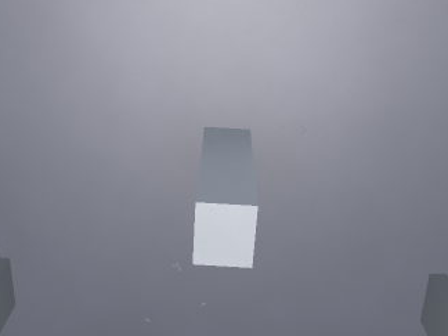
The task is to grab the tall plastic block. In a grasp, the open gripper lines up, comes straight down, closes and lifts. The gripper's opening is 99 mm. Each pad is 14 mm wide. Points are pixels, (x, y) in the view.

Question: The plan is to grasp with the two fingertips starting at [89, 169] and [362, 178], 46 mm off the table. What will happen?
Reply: It's held firmly, and lifts cleanly.
